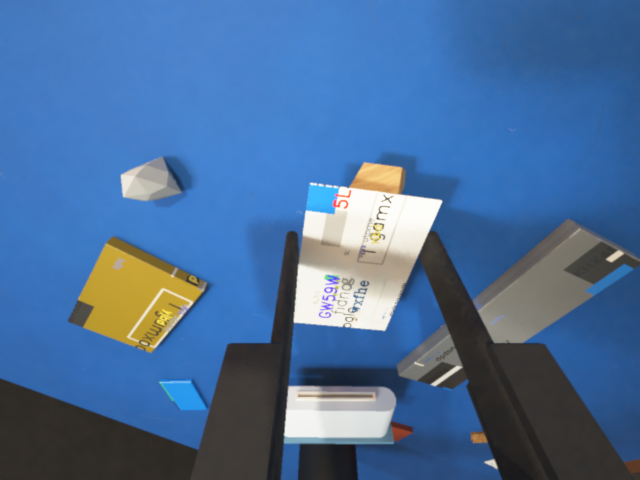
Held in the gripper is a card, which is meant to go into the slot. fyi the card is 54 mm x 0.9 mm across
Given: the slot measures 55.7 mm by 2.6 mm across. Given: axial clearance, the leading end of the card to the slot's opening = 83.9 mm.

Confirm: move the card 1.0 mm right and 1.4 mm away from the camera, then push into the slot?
No. Tilt the card's tail end 8 degrees left, pivoting on its tip. Then make that move, and push it straight in.
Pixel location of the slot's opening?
[335, 395]
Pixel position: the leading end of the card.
[338, 325]
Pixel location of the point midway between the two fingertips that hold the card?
[360, 244]
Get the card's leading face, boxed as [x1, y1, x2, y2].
[293, 321, 382, 330]
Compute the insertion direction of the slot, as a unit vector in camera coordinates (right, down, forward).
[0.00, 0.80, 0.61]
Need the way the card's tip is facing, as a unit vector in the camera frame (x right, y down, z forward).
[-0.14, 0.79, 0.60]
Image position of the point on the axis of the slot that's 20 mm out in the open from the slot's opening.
[336, 381]
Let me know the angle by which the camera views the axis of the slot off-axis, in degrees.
26
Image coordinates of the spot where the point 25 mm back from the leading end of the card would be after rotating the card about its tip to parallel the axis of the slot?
[340, 295]
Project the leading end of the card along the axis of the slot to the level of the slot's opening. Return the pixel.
[334, 397]
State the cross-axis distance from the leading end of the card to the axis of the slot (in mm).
1.7
